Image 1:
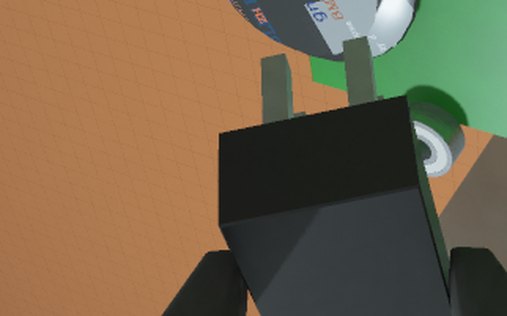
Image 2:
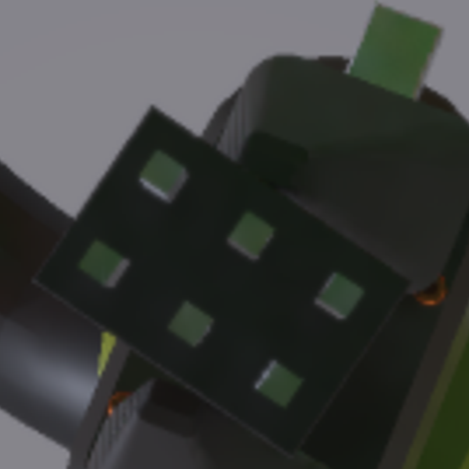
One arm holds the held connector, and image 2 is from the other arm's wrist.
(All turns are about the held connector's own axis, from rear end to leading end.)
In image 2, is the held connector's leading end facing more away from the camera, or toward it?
toward

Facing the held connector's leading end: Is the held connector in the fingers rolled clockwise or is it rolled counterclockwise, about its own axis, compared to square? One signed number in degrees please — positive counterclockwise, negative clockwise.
-12

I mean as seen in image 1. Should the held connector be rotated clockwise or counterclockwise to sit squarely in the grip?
clockwise
